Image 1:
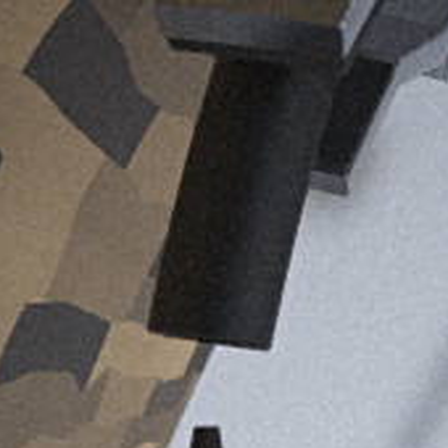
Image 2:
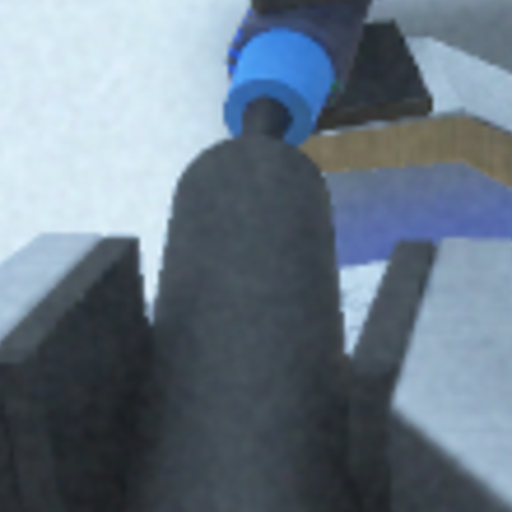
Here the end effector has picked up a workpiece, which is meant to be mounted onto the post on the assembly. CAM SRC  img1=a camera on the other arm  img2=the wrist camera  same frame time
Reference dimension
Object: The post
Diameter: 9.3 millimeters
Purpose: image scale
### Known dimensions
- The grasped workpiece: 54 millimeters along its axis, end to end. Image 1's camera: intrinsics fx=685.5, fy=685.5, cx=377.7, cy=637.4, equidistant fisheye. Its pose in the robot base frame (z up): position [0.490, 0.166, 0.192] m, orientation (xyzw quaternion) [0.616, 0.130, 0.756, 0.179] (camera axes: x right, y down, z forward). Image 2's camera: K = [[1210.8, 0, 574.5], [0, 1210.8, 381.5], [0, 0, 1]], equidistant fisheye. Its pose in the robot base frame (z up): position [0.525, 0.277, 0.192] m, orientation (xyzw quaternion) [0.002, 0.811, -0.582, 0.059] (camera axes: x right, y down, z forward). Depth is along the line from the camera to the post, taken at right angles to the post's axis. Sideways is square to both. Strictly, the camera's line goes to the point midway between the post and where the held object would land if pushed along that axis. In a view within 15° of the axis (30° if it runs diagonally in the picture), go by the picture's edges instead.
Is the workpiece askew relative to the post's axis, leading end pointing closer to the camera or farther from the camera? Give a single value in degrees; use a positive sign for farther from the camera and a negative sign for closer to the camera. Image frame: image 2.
17.2

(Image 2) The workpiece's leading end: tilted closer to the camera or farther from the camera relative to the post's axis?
farther
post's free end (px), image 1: (206, 427)
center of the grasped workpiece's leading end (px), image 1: (208, 341)
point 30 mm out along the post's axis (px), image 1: (216, 177)
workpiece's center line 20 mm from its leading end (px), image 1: (250, 160)
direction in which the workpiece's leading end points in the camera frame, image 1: [-0.21, 0.92, 0.33]
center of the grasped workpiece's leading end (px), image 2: (251, 208)
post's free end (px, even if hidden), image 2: (254, 150)
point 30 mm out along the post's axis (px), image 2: (166, 402)
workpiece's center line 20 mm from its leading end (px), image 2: (247, 331)
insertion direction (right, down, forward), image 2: [0.01, -0.71, 0.70]
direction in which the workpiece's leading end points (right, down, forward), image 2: [-0.22, -0.53, 0.82]
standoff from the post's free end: 8.8 mm
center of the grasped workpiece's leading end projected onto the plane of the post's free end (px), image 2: (273, 146)
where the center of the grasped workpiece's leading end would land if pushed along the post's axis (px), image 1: (206, 424)

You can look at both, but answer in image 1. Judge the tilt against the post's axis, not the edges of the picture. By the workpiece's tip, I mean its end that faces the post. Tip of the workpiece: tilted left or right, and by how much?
Left by 9.6°

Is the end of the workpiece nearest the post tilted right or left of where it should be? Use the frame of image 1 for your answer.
left
